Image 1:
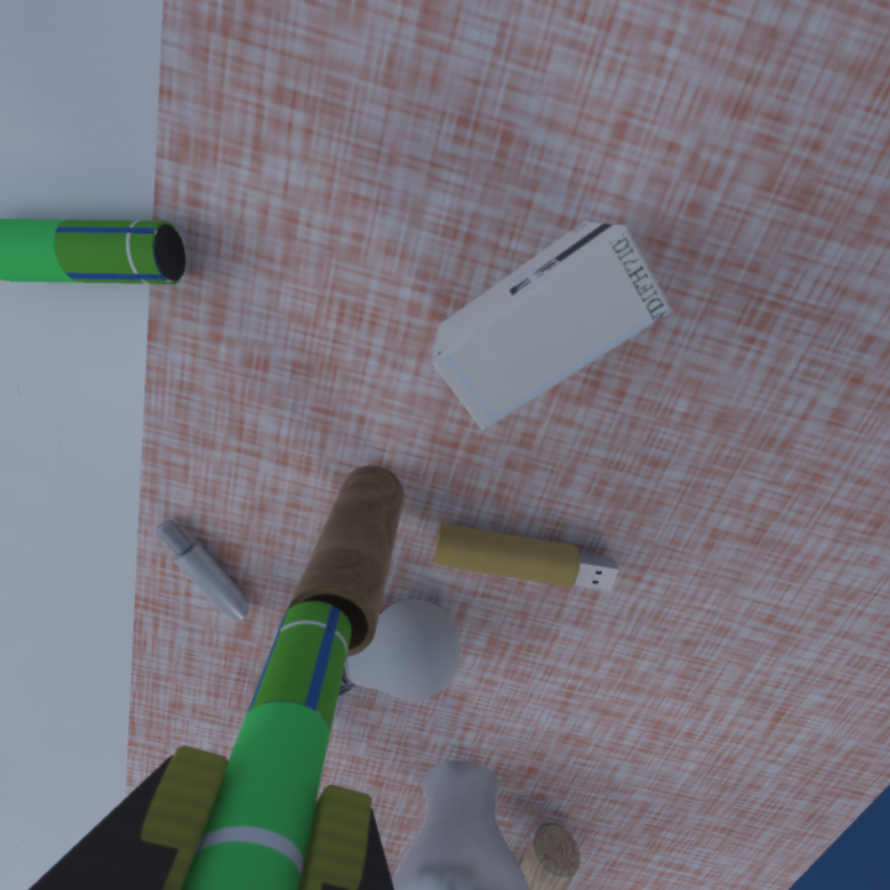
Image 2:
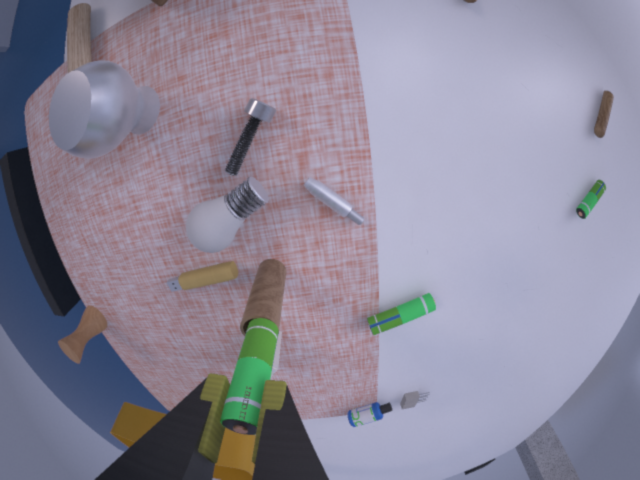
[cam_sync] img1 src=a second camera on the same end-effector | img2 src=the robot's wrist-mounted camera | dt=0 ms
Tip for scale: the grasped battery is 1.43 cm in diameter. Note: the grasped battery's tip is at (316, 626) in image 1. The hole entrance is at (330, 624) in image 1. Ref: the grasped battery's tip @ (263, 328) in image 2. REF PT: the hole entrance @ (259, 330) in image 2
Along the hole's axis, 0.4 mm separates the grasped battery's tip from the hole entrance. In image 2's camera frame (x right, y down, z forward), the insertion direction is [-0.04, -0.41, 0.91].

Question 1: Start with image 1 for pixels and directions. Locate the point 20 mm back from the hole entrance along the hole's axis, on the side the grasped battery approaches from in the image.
(302, 709)

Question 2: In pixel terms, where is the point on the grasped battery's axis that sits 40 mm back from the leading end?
(252, 846)

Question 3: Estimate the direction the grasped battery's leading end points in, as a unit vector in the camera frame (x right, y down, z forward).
[0.00, -0.41, 0.91]

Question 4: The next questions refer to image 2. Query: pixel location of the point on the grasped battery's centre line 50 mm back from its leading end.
(240, 427)

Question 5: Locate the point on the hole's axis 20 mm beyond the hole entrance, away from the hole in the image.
(252, 363)

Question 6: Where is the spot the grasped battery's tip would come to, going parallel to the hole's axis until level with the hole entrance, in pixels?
(263, 328)

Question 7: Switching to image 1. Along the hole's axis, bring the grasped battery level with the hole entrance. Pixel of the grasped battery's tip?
(317, 625)

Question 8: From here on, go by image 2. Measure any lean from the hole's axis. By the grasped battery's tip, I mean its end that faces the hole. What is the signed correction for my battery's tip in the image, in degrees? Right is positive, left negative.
-2°

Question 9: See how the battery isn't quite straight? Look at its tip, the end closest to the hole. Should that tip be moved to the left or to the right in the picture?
Left

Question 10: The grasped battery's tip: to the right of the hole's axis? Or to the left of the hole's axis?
right

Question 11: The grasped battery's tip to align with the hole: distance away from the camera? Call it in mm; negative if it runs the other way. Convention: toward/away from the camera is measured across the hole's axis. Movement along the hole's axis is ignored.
2.1
